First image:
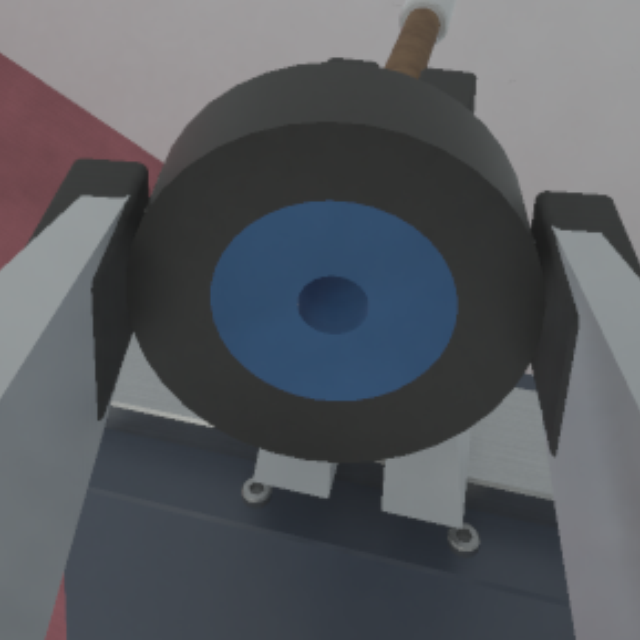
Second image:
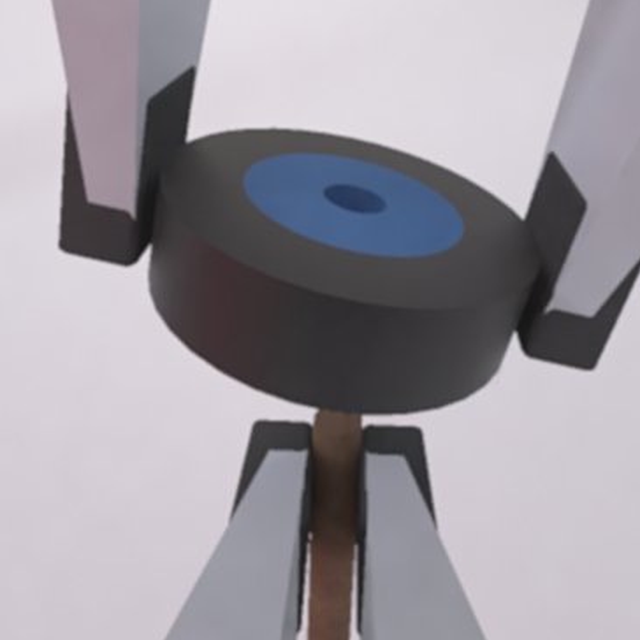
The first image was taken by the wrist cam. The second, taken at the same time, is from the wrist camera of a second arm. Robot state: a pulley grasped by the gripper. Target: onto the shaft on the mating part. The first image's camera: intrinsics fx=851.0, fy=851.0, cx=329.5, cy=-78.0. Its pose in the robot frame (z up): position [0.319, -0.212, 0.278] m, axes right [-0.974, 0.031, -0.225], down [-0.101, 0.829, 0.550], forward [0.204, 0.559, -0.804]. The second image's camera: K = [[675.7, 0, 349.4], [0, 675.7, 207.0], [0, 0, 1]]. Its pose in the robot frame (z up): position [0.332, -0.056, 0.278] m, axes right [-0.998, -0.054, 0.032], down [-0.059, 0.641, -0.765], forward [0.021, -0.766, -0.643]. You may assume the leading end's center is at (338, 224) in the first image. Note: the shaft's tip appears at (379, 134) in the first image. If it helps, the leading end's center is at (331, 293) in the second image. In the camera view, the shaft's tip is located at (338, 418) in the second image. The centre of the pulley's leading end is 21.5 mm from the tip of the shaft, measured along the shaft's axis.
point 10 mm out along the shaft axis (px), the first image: (367, 165)
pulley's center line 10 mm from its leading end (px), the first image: (334, 279)
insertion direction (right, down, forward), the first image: [0.23, -0.20, 0.95]
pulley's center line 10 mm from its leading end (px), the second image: (347, 227)
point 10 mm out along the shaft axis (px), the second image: (340, 359)
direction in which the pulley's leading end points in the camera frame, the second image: [-0.22, 0.89, 0.40]
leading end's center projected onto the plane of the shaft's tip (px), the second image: (326, 429)
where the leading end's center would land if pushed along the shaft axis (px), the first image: (368, 148)
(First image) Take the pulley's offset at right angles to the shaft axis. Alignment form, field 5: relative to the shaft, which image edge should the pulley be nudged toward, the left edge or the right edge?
Right edge
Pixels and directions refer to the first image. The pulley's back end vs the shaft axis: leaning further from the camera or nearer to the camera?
further
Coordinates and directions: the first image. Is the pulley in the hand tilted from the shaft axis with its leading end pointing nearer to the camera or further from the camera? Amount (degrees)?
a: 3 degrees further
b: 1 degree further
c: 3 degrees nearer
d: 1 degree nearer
c
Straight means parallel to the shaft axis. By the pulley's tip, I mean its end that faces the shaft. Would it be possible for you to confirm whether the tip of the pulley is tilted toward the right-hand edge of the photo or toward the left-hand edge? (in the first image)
It is tilted toward the left-hand edge.
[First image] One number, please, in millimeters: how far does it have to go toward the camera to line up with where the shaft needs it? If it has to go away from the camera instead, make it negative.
+2.9 mm
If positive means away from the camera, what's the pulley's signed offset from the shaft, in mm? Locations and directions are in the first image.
+2.9 mm
